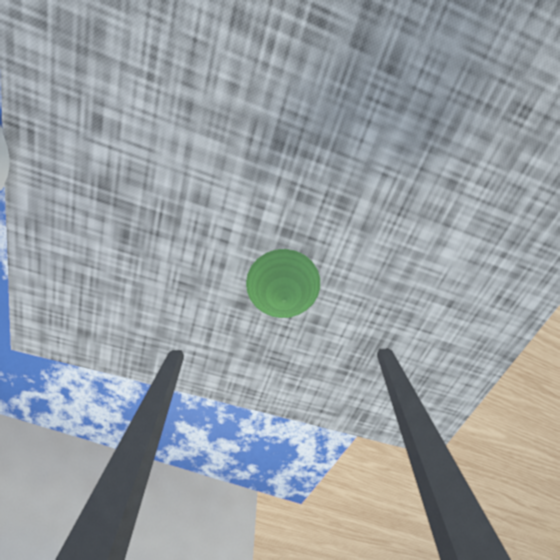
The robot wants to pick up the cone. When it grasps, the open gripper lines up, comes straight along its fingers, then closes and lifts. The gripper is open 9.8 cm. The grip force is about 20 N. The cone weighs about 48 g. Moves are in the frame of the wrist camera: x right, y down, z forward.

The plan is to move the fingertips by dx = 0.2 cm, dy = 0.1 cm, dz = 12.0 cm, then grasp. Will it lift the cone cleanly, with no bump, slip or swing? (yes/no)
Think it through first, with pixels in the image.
Open fingertips: (232, 319) and (333, 318)
Their height above the table: 1.3 cm
Way in: clear.
Between the pads: nothing. They close 0.3 cm short of it.
Answer: no

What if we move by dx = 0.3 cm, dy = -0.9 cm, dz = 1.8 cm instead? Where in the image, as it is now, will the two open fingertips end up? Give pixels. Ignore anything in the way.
(199, 327) and (370, 326)

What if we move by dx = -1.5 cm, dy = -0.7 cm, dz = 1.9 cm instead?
(170, 331) and (339, 329)

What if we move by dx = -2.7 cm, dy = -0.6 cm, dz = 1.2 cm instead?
(141, 335) and (320, 333)

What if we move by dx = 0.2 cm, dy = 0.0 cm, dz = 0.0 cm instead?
(186, 352) and (381, 351)

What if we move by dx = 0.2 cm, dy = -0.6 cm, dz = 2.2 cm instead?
(200, 332) and (366, 331)

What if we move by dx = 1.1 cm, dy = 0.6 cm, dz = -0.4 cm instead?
(202, 367) and (403, 365)

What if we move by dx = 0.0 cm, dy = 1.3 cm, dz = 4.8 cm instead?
(209, 351) and (351, 350)

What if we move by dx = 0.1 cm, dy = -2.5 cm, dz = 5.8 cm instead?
(214, 296) and (349, 295)
